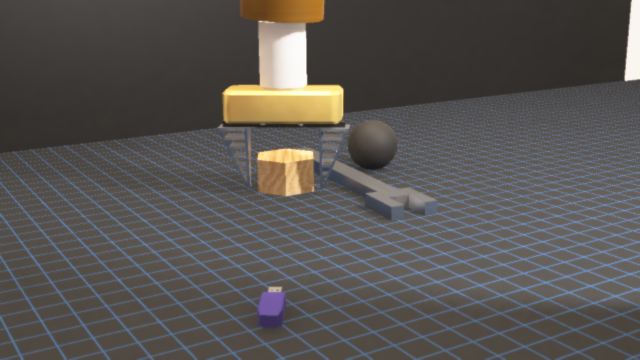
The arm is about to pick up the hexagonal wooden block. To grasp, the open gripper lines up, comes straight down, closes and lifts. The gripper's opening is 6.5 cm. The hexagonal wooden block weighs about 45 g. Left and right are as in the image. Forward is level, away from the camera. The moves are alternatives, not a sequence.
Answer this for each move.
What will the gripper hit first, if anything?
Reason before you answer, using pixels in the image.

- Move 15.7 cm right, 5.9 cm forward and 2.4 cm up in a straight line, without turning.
Path of the gripper's tip: [285, 187] to [445, 147]
Height above the table: 0.7 cm to 3.1 cm
After 0.7 cm, a finger hits the hexagonal wooden block at [258, 159].
Answer: The hexagonal wooden block

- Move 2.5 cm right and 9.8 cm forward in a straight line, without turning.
Path of the gripper's tip: [285, 187] to [313, 162]
Height above the table: 0.7 cm to 0.7 cm
After 2.2 cm, a finger hits the hexagonal wooden block at [258, 154].
Answer: The hexagonal wooden block
